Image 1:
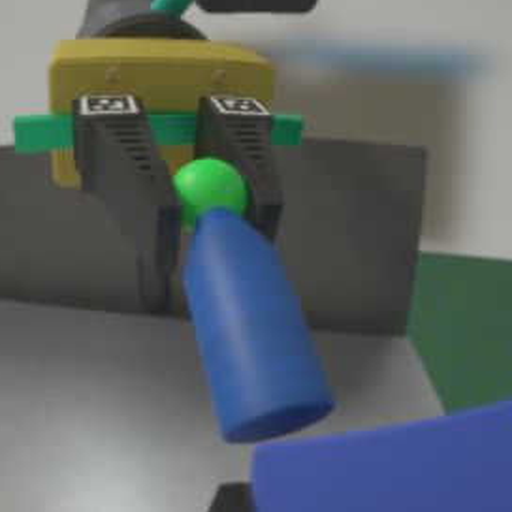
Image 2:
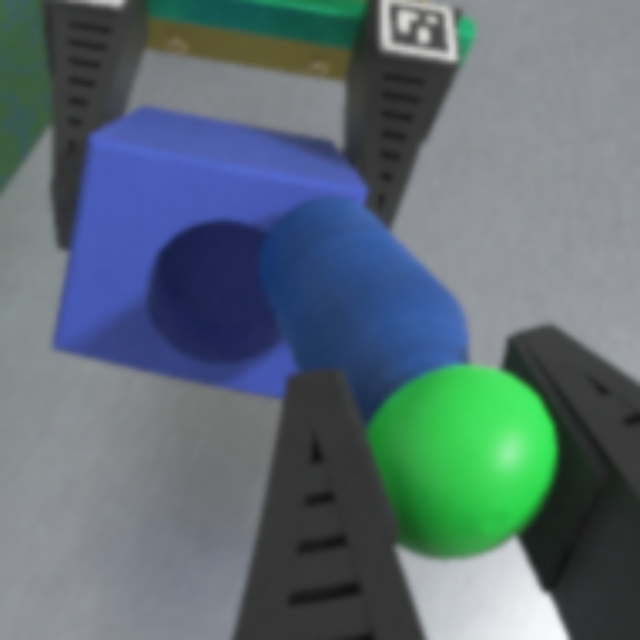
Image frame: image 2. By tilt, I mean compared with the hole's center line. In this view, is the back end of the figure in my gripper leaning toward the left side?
No
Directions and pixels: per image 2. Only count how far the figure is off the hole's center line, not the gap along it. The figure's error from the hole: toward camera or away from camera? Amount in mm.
Toward camera, 6 mm.
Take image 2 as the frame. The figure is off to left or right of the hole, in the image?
Right
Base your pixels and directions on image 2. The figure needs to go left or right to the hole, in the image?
Left
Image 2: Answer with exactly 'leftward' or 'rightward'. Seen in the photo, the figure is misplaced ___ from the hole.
rightward
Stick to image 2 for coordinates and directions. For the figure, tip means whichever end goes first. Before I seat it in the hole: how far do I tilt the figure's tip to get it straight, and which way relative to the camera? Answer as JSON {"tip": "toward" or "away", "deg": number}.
{"tip": "away", "deg": 5}
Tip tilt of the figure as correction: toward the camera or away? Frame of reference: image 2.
As correction, the tip should be tilted 5° away from the camera.
